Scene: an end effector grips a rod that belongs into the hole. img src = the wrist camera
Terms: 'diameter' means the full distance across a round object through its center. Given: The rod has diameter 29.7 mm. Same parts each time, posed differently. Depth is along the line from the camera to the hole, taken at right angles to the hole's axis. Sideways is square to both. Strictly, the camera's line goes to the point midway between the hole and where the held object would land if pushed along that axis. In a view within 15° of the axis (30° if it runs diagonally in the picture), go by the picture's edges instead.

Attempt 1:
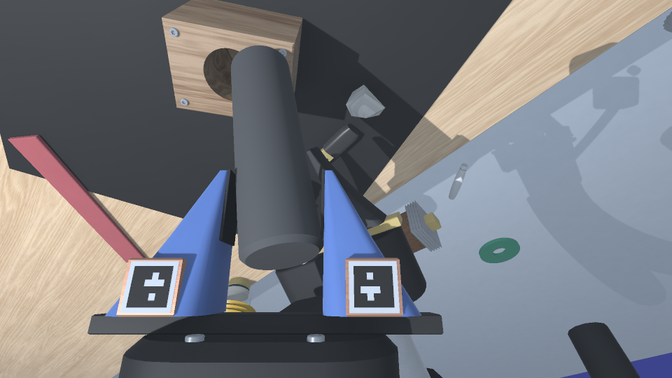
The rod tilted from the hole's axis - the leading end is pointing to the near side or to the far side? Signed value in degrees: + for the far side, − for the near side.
-6.1
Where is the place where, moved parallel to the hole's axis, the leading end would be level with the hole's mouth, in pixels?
x=262, y=65
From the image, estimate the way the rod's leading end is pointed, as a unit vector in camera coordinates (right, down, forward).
[-0.21, -0.83, 0.52]

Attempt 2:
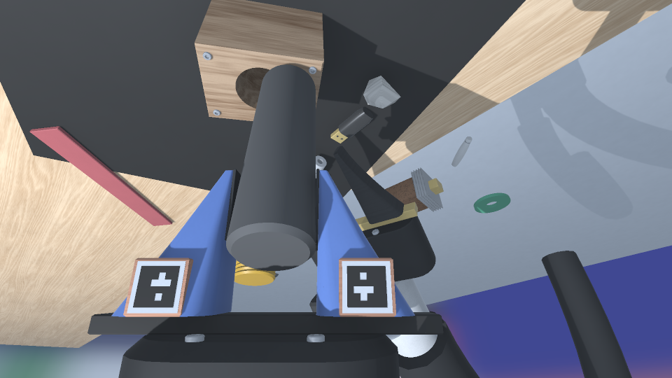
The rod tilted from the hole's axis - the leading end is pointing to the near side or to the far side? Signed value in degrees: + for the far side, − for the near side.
7.1
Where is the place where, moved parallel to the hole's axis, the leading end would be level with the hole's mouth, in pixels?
x=289, y=83
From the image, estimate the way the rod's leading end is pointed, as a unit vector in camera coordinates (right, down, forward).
[-0.05, -0.74, 0.67]
